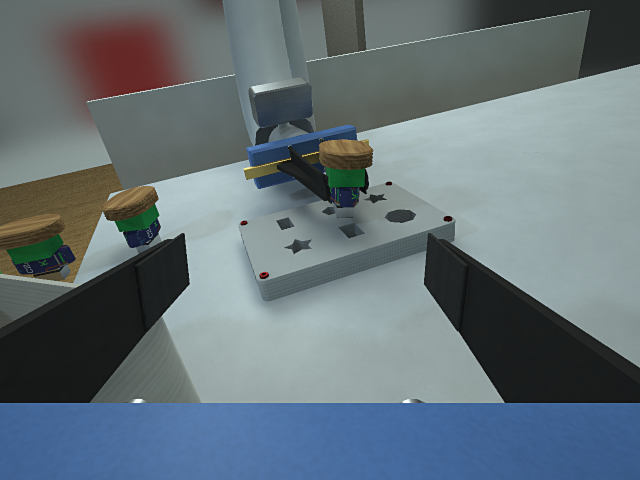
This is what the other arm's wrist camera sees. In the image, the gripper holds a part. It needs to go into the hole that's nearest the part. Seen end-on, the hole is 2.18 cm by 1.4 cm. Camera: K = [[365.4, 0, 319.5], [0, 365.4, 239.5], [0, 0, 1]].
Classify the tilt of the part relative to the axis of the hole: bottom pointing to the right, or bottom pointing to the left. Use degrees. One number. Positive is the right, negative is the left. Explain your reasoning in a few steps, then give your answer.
Bottom at [343, 213]
50 mm back along its center line: [345, 151]
If it were straight, that would be at [335, 153]
The difference has a component of 9.7 px to the right
At about 1.33 px/mm, that's 9.7 / 1.33 = 7.3 mm
Its rear end leans asin(7.3 / 50) = 8° that way, so its bottom points to the left
=> -8

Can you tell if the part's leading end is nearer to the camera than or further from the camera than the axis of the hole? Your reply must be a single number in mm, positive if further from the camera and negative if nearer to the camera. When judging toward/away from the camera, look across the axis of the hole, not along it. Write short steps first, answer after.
Bottom at [343, 213], hole at [351, 230]
Gap along the axis ≈ 9.4 mm
Pushed straight in, it lands at [344, 223]
Its miss has a component of 7.5 px further from the camera
Scale that way ≈ 0.57 px/mm
Offset = 7.5 / 0.57 = 13.2 mm
=> 13.2

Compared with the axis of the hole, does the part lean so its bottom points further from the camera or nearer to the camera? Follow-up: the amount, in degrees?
4° nearer

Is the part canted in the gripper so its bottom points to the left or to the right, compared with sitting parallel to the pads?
Left

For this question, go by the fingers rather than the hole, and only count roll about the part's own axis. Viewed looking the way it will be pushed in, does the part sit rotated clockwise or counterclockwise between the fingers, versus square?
clockwise

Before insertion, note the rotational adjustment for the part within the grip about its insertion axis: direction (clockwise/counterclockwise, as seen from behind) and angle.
Counterclockwise, 14°

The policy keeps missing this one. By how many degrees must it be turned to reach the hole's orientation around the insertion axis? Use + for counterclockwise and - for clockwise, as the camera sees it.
14°

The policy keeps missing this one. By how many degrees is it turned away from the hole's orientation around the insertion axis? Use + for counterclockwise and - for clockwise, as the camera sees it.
-14°
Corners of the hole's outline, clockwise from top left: [338, 227], [353, 222], [365, 233], [348, 238]
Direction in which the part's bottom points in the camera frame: [0.00, 0.90, 0.43]
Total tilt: 9°
